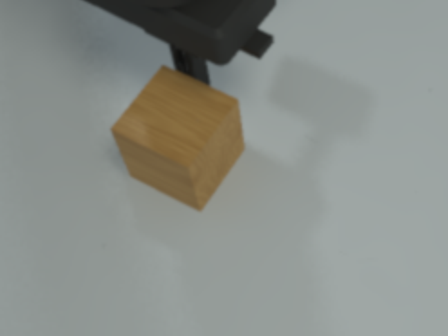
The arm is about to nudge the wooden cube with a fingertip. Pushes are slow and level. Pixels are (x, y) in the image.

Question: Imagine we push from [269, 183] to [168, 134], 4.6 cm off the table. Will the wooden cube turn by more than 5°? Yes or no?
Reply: Yes
